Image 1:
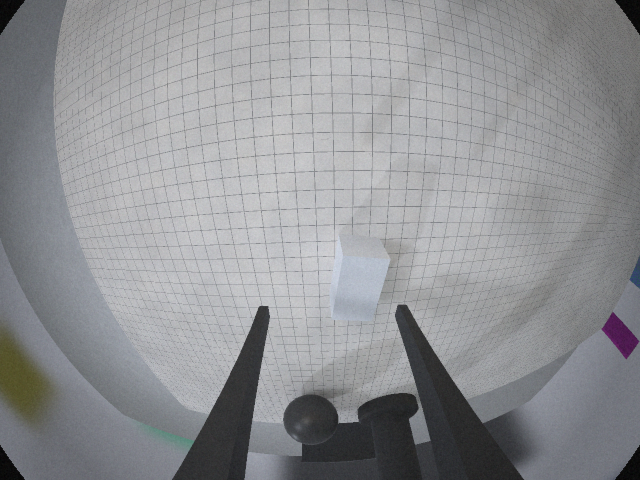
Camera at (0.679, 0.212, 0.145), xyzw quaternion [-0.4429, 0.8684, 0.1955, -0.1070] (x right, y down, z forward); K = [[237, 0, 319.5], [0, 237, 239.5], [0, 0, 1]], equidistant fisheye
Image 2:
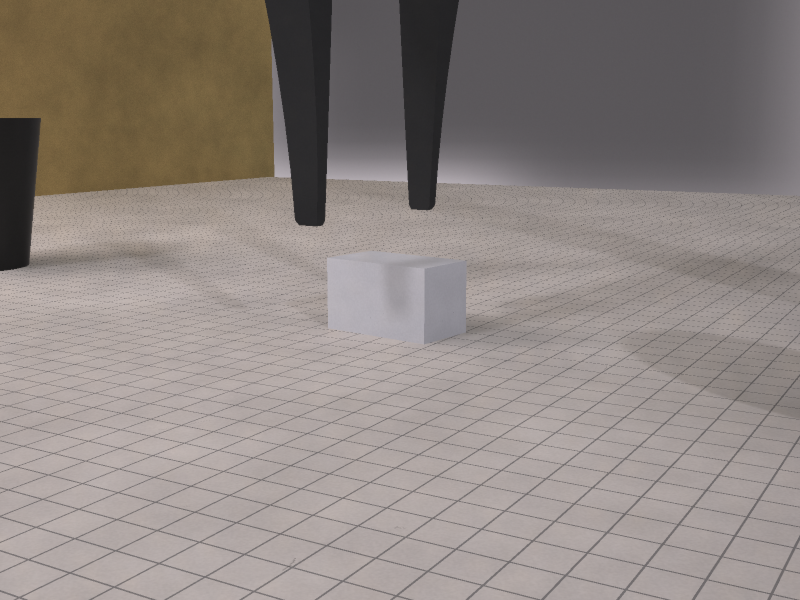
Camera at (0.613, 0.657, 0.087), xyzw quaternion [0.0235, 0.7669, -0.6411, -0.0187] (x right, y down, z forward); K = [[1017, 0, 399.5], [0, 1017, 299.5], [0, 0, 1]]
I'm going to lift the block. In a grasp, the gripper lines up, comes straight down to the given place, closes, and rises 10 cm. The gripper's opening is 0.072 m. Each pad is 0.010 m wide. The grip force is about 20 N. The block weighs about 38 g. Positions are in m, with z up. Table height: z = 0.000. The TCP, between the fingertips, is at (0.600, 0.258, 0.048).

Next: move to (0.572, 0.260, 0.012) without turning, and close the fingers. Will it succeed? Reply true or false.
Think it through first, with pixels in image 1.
Open fingertips: (300, 301) and (395, 299)
Their height above the table: 0.012 m
Way in: clear.
The fingers overlap it by 0.018 m from their tips.
Width at the pads: 0.028 m
Once gripped, the pads press on it head-on.
Weight: about 38 g
Center of mass: (355, 278), 0.024 m horizontally from the middle of where it's gripped
The pads can hold that.
Answer: true

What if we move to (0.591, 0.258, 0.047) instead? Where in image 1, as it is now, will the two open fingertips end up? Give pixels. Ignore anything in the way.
(281, 319) and (401, 317)

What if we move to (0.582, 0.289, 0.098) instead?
(239, 413) and (376, 416)
